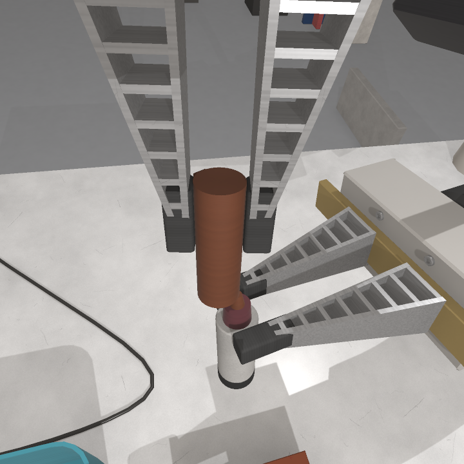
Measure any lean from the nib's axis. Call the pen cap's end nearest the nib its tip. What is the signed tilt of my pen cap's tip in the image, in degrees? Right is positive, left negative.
-1.9°

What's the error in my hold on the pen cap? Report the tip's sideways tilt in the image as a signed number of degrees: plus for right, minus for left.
-1.9°

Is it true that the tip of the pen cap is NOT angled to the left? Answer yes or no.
no

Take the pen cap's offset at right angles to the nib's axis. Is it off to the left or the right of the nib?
left

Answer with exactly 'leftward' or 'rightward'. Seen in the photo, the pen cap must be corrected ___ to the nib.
rightward

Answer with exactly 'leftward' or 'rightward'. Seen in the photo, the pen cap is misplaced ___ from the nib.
leftward

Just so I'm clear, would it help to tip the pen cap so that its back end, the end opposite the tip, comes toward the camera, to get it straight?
Yes

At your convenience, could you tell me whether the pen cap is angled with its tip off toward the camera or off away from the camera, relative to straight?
Toward

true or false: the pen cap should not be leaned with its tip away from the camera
false
